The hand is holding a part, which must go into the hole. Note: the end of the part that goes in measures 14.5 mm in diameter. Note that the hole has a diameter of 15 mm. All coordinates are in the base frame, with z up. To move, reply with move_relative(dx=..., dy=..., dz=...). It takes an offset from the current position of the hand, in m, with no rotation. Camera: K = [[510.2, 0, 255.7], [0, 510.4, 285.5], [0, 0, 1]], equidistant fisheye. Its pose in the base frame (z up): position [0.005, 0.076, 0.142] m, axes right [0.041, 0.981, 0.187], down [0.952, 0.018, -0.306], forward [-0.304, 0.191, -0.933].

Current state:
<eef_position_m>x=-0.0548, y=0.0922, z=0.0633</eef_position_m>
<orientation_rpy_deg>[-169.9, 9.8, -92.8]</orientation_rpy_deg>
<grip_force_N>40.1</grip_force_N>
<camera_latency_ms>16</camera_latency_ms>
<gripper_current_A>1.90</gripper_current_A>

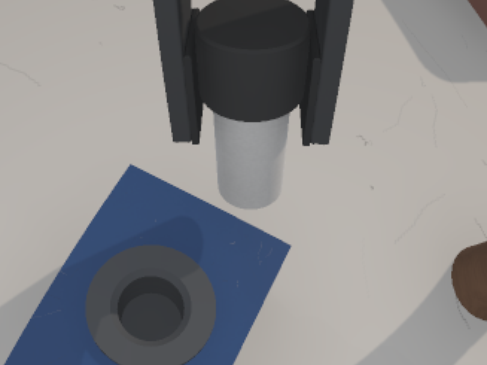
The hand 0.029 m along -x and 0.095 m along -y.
move_relative(dx=-0.0290, dy=-0.0950, dz=0.0000)
